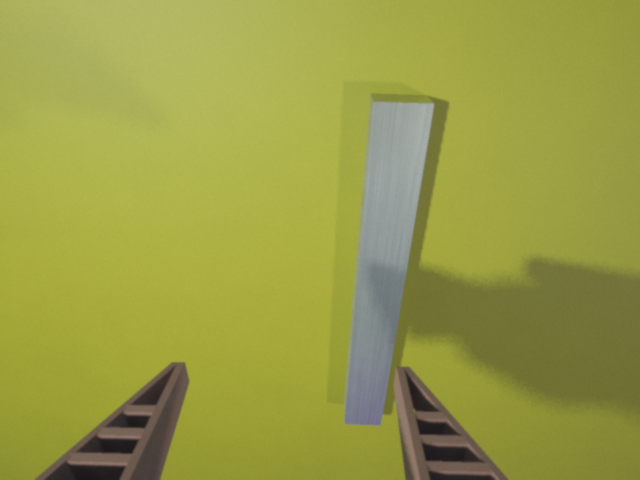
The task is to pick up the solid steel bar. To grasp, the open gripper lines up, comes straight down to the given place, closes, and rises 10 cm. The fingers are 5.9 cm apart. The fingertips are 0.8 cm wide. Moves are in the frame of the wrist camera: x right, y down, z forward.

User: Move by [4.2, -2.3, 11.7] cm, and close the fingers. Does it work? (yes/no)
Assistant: yes

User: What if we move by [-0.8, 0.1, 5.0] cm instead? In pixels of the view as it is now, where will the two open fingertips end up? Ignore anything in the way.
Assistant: [208, 335] and [353, 338]

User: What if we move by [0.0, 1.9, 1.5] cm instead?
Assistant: [202, 416] and [386, 420]

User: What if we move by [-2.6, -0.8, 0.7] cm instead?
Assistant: [109, 337] and [305, 341]

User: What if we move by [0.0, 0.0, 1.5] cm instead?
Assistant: [202, 357] and [386, 360]

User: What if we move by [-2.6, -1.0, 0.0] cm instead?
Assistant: [94, 336] and [301, 340]

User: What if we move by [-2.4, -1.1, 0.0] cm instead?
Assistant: [102, 332] and [309, 336]

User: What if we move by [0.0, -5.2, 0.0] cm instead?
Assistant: [187, 190] and [394, 192]

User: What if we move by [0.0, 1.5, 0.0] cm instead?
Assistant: [187, 423] and [394, 428]
